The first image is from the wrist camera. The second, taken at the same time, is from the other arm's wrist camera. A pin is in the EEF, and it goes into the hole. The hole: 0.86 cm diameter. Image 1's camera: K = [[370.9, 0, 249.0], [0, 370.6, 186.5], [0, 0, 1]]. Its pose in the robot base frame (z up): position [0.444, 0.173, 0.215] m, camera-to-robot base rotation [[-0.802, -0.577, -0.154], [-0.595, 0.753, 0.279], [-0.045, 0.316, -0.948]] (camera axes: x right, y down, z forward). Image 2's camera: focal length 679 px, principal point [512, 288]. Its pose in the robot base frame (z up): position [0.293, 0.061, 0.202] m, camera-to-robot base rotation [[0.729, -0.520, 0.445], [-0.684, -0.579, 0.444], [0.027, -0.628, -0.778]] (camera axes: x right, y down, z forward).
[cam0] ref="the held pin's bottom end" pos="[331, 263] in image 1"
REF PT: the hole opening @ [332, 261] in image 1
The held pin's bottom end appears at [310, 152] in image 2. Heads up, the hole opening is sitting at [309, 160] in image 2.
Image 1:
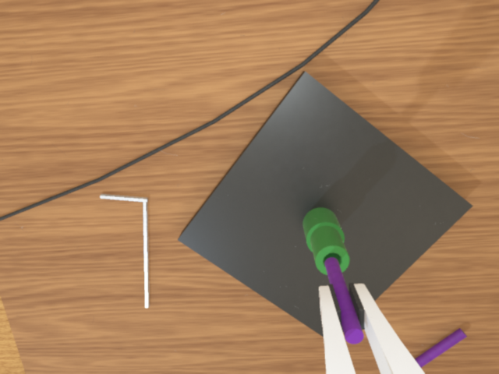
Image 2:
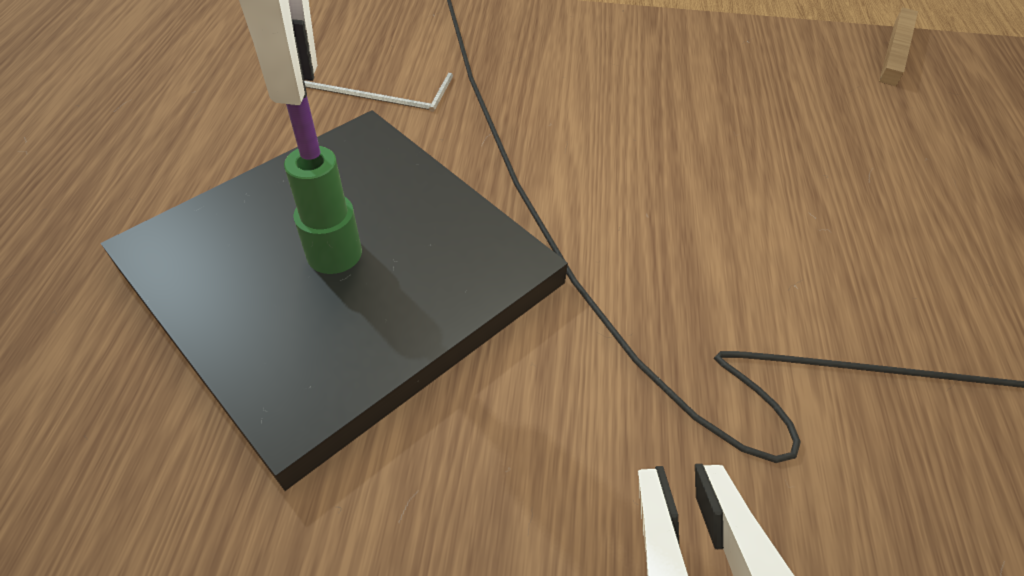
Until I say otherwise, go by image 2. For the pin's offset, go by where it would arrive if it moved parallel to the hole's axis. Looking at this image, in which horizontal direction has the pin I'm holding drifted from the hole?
To the right.
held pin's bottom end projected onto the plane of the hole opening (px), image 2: [311, 159]
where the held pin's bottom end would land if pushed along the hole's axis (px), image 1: [330, 260]
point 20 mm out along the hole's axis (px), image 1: [340, 284]
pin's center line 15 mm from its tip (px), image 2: [300, 113]

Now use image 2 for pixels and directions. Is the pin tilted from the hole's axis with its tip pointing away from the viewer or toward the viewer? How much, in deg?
0°
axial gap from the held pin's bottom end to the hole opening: 0.0026 m
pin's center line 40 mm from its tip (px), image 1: [348, 318]
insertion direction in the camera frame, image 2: [-0.03, 0.63, 0.78]
